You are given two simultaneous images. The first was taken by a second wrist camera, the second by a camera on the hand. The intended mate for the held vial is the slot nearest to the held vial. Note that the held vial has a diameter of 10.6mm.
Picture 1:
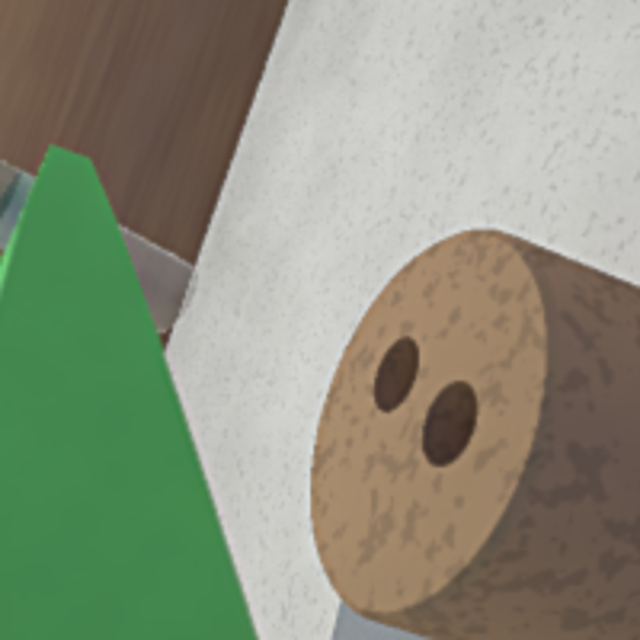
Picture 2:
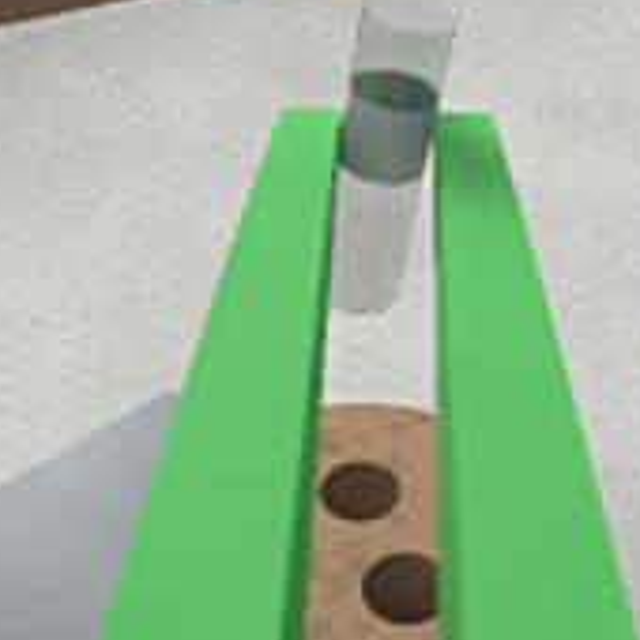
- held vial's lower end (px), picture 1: (179, 300)
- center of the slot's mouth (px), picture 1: (395, 374)
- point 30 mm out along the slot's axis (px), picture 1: (212, 306)
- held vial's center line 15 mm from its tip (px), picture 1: (88, 251)
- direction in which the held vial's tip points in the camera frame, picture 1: [0.86, 0.46, 0.24]
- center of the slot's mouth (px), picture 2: (360, 490)
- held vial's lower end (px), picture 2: (355, 292)
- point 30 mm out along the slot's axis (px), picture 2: (363, 322)
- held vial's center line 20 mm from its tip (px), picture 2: (382, 155)
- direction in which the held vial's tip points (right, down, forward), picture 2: [-0.20, 0.85, 0.49]
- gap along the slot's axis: 35 mm
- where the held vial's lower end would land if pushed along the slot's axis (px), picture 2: (353, 490)
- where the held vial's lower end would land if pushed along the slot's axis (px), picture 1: (392, 378)

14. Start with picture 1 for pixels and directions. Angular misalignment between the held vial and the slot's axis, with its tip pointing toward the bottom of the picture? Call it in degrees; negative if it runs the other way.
7.8

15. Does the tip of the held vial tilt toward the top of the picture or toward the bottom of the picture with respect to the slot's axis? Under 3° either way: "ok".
down

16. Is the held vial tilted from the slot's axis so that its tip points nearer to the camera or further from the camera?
further
